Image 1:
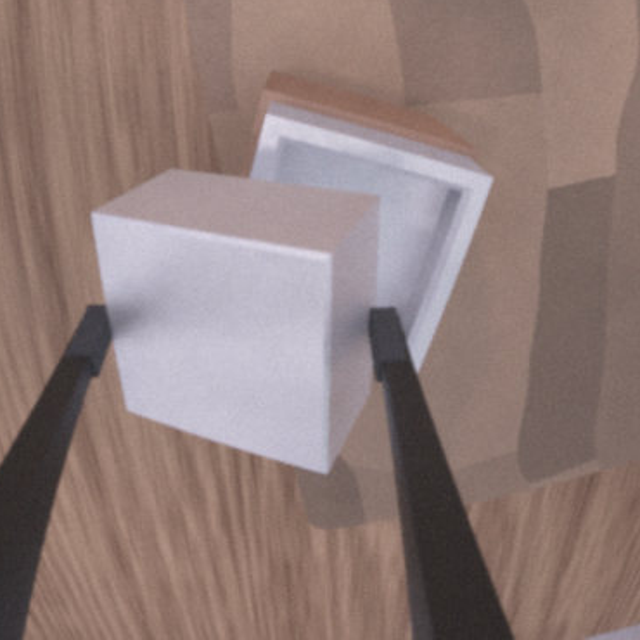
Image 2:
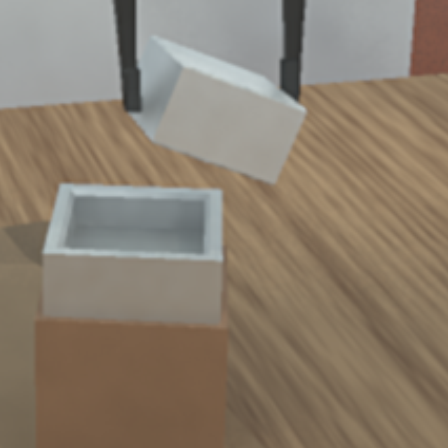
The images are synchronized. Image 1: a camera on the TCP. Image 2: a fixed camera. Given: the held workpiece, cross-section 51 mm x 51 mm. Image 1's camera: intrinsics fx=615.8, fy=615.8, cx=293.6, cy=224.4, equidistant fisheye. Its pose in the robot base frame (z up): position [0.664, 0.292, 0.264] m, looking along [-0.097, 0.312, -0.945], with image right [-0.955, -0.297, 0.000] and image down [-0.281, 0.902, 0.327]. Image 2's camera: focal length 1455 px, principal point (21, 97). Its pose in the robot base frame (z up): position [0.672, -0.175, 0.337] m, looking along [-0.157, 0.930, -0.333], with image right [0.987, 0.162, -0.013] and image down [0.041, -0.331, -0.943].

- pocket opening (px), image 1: (349, 255)
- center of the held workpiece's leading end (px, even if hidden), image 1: (272, 281)
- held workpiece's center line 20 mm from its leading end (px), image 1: (232, 323)
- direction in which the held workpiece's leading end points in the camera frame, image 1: [0.40, -0.37, 0.84]
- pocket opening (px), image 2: (136, 219)
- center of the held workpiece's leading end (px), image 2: (194, 144)
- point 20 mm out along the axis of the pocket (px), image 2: (137, 172)
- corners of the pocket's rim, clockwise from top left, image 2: (75, 190), (205, 195), (204, 252), (62, 246)
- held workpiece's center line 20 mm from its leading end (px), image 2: (215, 97)
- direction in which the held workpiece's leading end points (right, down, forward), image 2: [-0.37, 0.91, 0.19]
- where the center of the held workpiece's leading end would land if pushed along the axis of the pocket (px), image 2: (192, 222)
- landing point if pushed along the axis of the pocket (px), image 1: (276, 234)
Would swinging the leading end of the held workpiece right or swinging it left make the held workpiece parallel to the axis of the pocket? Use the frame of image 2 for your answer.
right
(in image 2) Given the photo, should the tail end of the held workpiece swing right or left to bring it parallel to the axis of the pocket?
left
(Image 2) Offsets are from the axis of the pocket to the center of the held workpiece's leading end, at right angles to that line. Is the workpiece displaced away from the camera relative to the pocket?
No
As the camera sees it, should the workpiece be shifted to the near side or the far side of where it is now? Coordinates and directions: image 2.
the far side
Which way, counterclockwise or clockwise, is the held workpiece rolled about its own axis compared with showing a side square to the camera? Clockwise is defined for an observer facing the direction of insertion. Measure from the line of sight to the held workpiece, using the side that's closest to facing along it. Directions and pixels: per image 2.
counterclockwise
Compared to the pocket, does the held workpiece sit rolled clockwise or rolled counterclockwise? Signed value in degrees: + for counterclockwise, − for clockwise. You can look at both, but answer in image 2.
15
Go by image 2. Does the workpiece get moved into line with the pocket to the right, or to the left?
left
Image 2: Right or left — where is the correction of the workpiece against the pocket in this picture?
Left
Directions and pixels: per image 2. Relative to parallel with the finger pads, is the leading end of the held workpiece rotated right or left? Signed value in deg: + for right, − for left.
-23
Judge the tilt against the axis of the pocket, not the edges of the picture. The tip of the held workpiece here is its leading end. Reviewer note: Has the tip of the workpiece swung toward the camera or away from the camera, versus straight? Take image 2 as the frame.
The tip has swung 10° toward the camera.
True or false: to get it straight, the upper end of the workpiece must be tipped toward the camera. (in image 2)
True
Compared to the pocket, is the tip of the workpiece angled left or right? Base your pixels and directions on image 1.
Right.
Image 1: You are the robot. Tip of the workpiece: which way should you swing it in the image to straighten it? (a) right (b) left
b
